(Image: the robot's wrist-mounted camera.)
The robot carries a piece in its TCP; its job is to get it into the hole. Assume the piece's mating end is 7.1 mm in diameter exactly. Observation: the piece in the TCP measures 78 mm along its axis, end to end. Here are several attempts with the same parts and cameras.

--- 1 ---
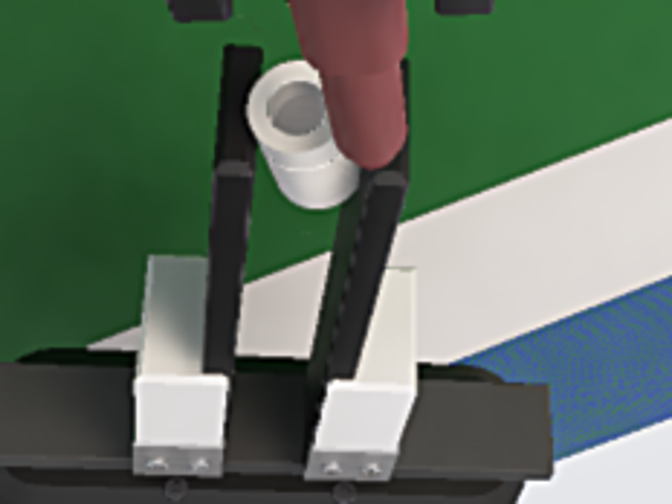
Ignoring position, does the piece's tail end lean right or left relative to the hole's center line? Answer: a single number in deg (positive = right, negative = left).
2.1

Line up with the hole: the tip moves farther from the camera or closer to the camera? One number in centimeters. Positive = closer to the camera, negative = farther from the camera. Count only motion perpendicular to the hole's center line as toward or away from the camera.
-0.91
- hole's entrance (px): [297, 106]

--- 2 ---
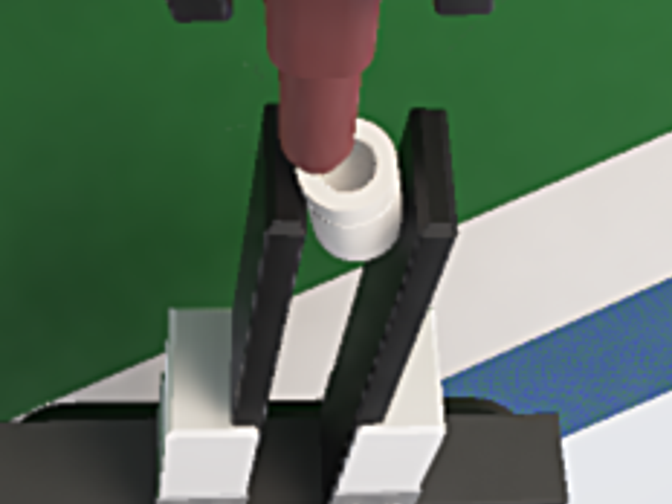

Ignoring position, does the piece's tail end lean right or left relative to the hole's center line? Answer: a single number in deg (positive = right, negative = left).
6.2
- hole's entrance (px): [346, 163]

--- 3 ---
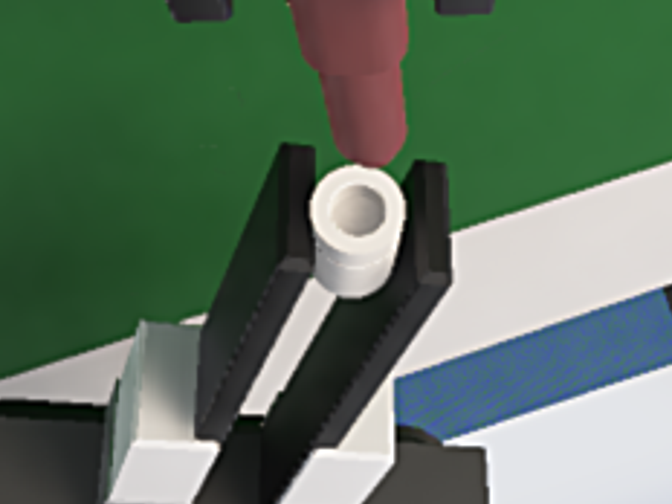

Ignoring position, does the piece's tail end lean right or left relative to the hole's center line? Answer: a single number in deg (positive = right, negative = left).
-6.6

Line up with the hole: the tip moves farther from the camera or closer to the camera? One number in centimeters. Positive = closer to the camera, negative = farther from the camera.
0.19

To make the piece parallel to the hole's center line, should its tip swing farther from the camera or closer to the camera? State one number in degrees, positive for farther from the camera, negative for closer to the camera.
-0.9
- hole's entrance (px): [358, 209]

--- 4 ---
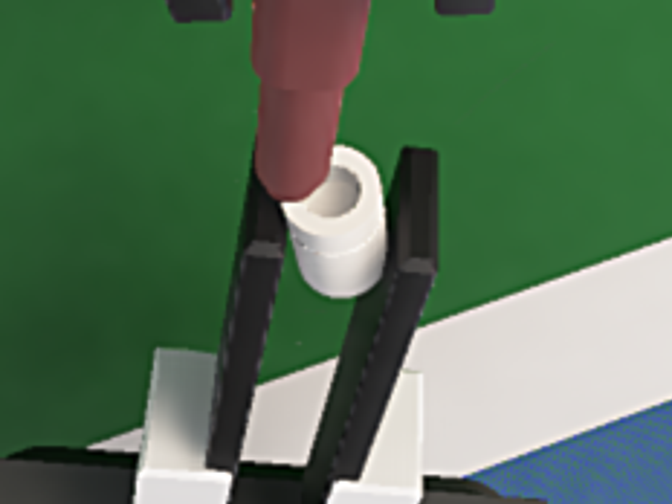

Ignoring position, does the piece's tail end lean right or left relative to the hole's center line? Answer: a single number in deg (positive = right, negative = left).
8.5

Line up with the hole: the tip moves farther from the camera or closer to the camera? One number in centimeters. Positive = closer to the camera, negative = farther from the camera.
-0.08
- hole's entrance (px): [330, 190]

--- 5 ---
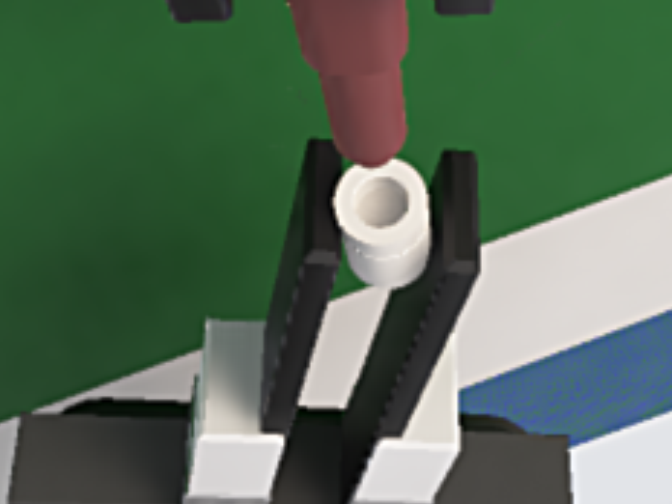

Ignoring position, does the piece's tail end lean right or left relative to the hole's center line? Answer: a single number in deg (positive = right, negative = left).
0.0

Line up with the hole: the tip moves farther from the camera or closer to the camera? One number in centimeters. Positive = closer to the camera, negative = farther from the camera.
0.00

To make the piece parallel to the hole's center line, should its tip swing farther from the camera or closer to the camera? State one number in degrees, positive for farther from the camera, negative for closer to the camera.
0.0
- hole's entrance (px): [381, 200]

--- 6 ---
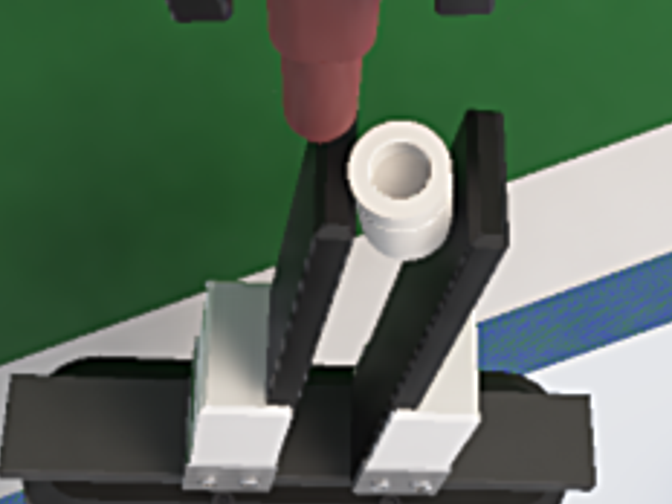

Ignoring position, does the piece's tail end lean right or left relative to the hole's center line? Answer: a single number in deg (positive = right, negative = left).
5.7

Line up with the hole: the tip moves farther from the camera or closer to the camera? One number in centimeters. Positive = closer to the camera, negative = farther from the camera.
0.94

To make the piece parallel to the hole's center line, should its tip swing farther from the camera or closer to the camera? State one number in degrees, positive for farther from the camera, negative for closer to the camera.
-1.6
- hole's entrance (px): [399, 169]
